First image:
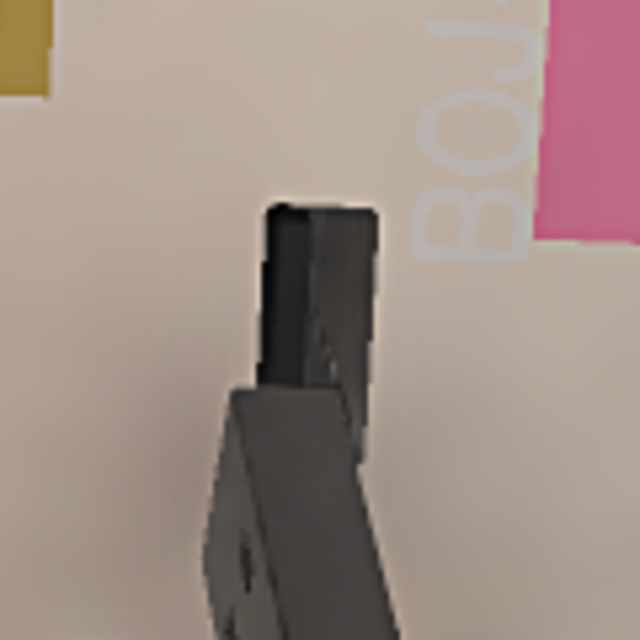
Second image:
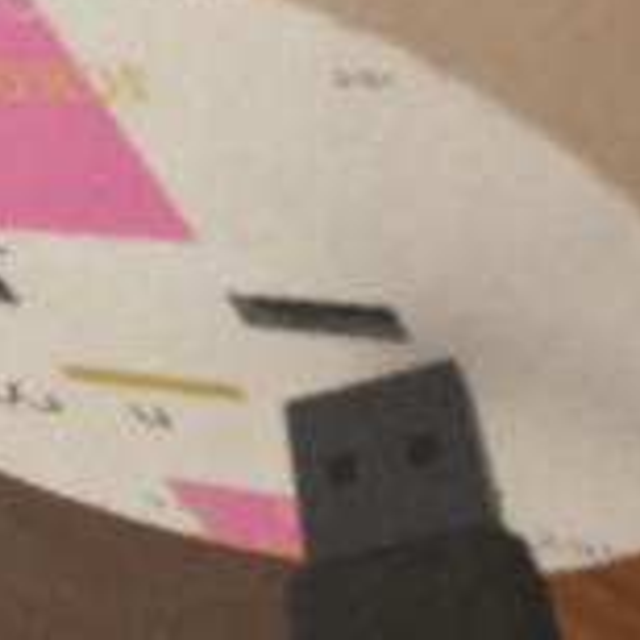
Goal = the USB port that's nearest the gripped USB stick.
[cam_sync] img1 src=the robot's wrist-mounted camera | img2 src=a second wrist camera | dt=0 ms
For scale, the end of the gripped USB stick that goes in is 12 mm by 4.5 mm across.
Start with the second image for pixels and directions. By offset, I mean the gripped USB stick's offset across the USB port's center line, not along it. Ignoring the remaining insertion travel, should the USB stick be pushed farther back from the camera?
No.
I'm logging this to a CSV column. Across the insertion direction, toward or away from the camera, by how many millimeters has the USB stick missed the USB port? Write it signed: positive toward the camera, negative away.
-0.7
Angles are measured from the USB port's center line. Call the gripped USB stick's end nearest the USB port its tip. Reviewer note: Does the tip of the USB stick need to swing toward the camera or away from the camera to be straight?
The tip needs to swing 13° toward the camera.
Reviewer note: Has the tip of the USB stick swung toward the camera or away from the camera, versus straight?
The tip has swung 13° away from the camera.
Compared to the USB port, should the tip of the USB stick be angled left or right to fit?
Right.
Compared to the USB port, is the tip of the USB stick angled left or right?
Left.
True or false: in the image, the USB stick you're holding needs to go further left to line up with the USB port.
True
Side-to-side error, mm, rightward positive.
4.8 mm
